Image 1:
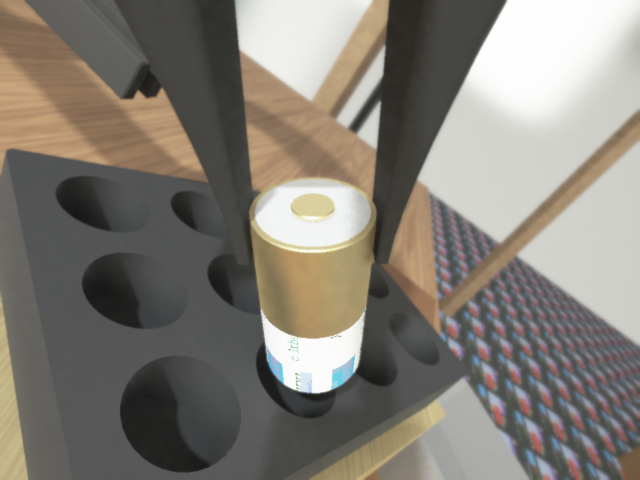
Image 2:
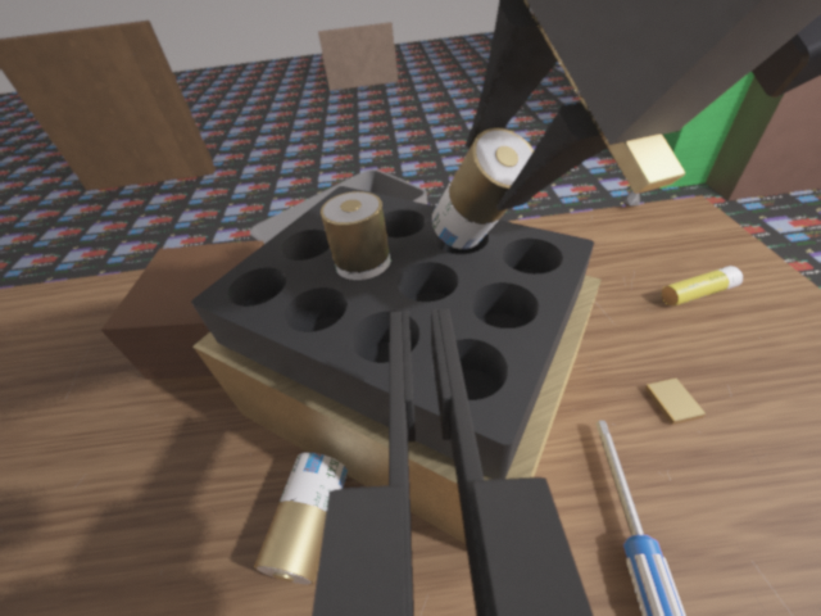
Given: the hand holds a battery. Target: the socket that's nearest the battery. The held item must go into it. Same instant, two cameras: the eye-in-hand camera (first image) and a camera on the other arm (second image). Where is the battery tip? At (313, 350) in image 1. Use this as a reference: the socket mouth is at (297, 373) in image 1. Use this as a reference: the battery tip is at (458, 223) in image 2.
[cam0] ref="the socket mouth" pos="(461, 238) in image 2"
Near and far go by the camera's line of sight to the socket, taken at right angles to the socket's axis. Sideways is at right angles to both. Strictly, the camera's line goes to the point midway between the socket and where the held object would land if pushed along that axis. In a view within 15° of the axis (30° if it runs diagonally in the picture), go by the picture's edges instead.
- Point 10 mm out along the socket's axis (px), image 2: (461, 224)
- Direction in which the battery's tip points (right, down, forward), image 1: [-0.01, 0.77, 0.63]
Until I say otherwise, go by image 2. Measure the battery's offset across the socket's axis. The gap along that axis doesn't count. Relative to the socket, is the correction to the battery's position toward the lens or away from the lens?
Away from the lens
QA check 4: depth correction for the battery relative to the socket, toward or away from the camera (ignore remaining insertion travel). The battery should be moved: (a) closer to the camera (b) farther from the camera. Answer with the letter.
b
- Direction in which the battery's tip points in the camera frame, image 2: [-0.26, 0.31, 0.92]
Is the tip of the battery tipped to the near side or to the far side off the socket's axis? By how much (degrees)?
26 deg to the far side
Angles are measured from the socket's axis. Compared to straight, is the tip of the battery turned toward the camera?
No
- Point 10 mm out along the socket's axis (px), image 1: (312, 357)
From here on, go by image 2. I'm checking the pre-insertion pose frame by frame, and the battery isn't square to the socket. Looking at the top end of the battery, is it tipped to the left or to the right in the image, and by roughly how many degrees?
To the right, about 21°
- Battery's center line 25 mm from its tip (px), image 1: (313, 302)
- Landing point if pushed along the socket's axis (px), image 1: (297, 368)
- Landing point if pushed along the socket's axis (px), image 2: (458, 239)
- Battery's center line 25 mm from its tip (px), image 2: (474, 200)
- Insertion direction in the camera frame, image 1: [-0.54, 0.72, 0.43]
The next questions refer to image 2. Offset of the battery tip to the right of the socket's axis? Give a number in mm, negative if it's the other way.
-2
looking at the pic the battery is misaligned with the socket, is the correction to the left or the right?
to the right
